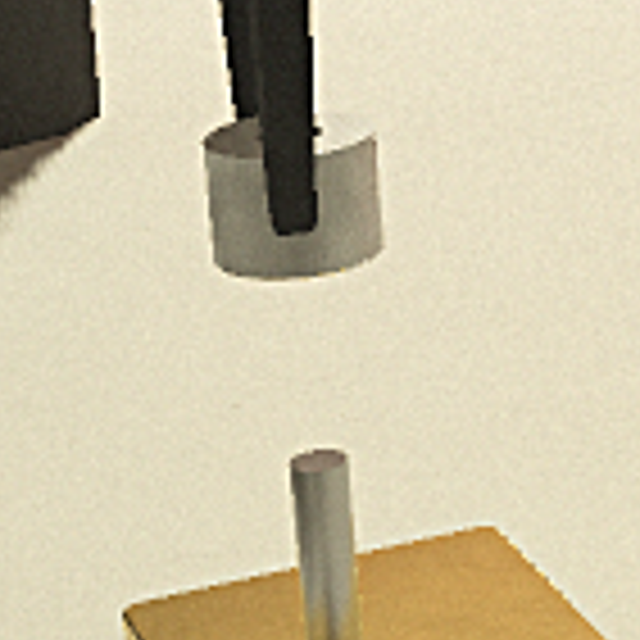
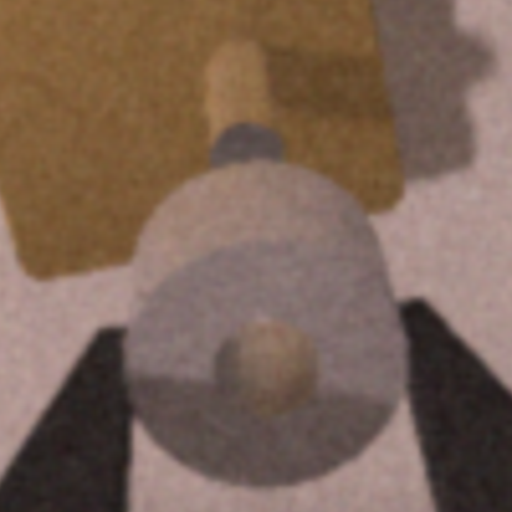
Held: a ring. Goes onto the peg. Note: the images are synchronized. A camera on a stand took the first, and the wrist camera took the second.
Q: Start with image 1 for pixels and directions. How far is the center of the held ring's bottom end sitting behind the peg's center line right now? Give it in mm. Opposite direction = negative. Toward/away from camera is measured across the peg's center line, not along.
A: 0
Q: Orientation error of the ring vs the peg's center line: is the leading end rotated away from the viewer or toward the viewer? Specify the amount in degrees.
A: 0 degrees
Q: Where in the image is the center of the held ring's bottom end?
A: [299, 253]
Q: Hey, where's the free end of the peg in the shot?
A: [318, 460]
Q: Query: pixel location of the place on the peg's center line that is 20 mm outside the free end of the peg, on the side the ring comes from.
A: [307, 329]
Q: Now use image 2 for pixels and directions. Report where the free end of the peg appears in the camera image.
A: [247, 157]
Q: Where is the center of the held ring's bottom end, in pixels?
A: [259, 279]
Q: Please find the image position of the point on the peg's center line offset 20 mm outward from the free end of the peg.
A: [253, 228]
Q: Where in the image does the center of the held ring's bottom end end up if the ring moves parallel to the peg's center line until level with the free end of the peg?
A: [248, 158]
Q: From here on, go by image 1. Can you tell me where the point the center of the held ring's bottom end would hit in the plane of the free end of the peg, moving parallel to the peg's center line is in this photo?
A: [317, 461]
